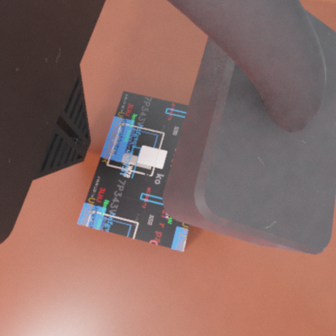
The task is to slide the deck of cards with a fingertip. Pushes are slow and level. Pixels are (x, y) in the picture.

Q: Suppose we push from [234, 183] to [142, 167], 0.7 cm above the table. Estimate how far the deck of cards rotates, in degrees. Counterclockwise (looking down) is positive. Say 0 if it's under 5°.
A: 0
